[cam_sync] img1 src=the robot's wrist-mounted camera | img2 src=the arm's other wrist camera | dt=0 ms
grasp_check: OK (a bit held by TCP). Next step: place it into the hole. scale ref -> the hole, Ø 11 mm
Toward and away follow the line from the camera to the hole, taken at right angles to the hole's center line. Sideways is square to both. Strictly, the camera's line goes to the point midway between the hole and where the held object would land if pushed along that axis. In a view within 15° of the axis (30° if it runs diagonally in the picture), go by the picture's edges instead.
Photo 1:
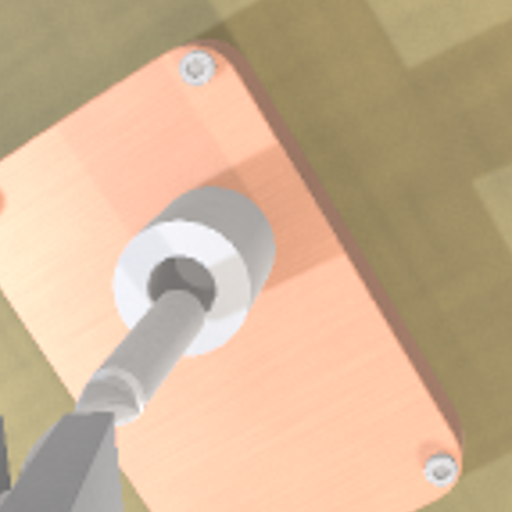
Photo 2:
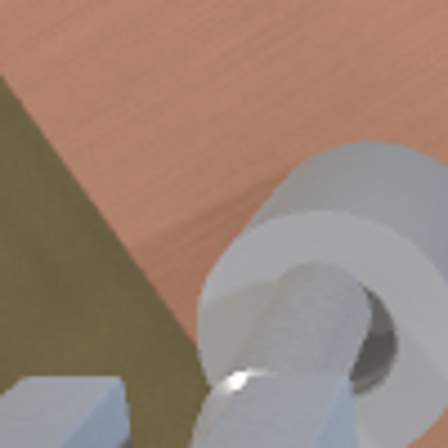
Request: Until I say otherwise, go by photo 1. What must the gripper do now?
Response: Tilt the bit's back end 3° to the right, pivoting on its leading end. Shift the bit 3.4 mm toward the top of the picture. Then slide it straight in.
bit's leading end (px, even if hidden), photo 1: [180, 313]
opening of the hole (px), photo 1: [181, 289]
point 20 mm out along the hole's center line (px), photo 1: [153, 325]
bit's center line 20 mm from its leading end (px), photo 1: [145, 356]
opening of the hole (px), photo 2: [330, 339]
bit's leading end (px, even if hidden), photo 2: [320, 309]
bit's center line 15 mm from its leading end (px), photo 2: [298, 354]
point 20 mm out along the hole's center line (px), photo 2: [288, 411]
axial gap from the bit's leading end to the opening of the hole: 2.4 mm
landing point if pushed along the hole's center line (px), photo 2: [325, 302]
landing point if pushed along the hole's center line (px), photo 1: [183, 309]
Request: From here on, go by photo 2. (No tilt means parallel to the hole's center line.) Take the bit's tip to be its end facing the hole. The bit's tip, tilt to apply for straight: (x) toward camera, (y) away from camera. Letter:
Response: x
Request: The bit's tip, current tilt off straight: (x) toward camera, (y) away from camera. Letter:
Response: y
